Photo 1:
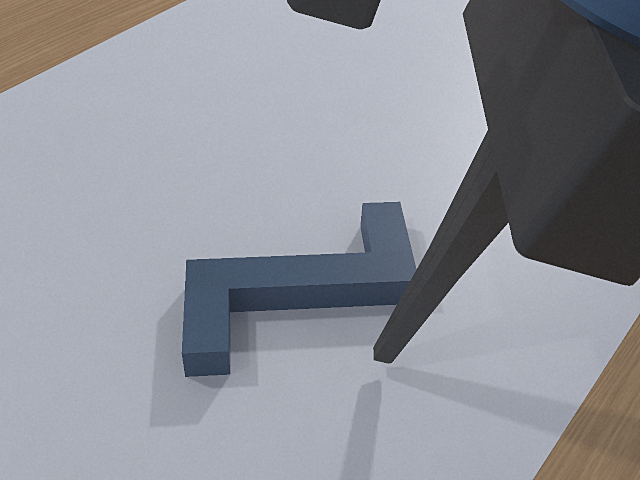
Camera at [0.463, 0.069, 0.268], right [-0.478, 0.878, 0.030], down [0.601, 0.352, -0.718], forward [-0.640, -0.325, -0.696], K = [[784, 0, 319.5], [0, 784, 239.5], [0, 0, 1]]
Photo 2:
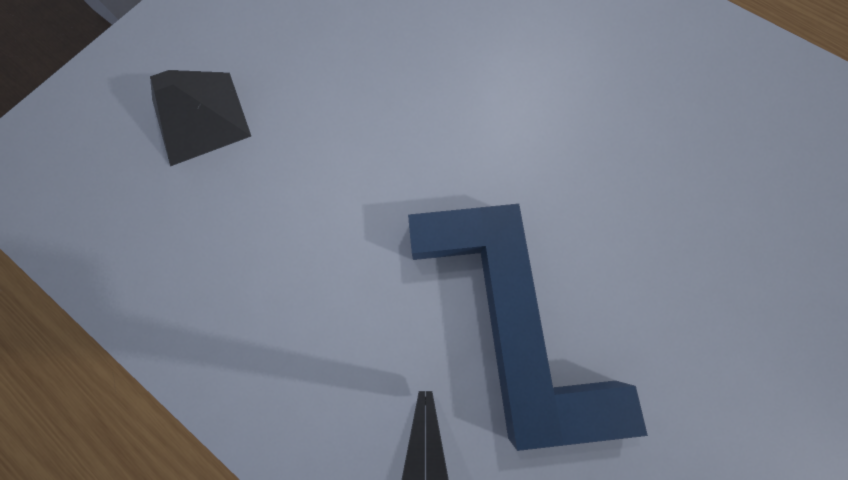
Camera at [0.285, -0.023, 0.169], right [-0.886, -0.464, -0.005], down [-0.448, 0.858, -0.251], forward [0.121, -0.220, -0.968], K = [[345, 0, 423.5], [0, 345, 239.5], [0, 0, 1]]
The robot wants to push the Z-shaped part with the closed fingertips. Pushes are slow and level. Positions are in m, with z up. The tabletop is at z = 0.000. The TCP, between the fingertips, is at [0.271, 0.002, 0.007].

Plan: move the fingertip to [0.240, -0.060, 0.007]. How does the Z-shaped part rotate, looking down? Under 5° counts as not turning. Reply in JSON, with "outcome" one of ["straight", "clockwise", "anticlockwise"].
{"outcome": "anticlockwise"}

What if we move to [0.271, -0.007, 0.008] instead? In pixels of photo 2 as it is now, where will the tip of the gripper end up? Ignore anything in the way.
[435, 378]
